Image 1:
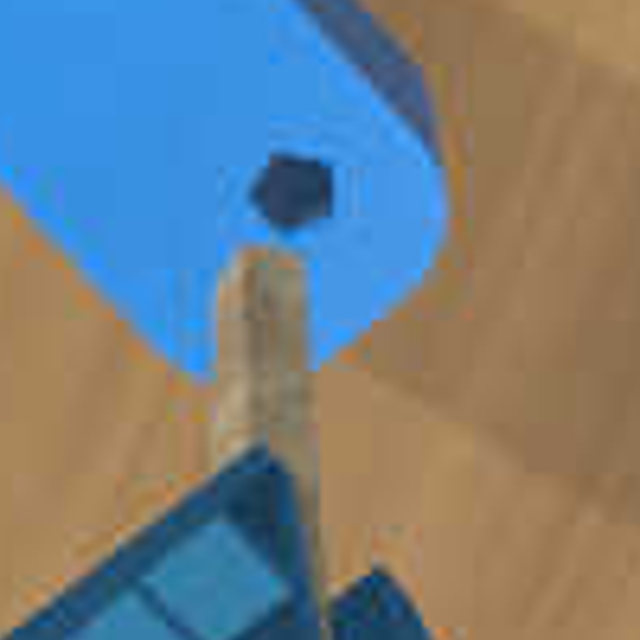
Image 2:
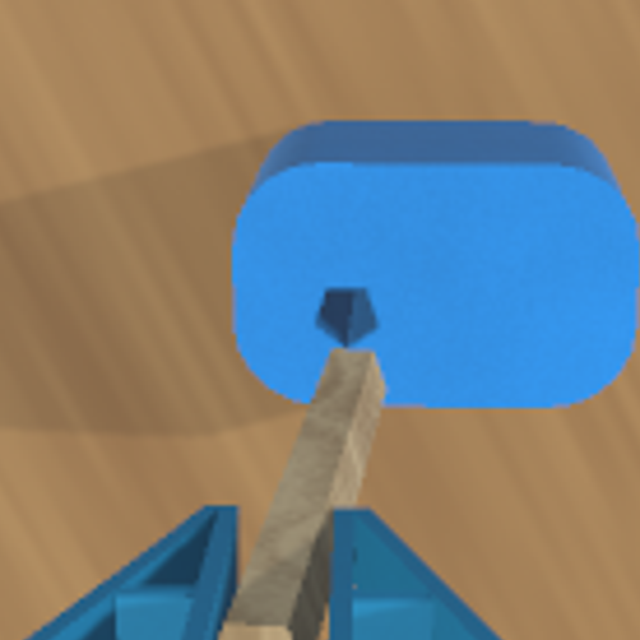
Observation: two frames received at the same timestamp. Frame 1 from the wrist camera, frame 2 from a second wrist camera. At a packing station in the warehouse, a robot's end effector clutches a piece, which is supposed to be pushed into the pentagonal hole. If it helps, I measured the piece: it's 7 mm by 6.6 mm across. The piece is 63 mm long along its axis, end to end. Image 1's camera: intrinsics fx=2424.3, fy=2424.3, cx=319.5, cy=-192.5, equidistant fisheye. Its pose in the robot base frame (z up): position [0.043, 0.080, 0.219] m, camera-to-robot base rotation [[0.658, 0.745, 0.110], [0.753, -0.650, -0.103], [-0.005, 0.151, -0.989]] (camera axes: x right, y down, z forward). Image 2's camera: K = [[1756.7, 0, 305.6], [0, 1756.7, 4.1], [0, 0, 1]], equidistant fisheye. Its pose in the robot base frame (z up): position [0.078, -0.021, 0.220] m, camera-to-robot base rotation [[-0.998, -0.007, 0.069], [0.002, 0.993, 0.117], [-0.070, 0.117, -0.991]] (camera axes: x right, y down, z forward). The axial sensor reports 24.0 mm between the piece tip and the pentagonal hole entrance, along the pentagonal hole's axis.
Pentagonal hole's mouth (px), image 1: (295, 193)
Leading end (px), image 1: (264, 284)
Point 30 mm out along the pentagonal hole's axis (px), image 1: (288, 322)
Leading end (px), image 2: (352, 376)
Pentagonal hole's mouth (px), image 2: (346, 316)
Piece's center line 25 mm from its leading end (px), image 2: (322, 466)
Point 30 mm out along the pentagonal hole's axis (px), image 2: (331, 404)
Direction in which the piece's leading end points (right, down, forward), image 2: [0.13, -0.11, 0.99]
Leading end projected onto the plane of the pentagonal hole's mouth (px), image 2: (361, 309)
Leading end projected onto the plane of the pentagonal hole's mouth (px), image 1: (272, 185)

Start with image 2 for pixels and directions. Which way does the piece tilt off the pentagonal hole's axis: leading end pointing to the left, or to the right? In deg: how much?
3 degrees right

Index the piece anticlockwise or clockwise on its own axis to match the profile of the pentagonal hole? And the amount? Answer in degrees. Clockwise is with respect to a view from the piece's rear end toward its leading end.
0 degrees

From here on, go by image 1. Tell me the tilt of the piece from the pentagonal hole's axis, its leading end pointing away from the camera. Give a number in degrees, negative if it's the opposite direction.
-3
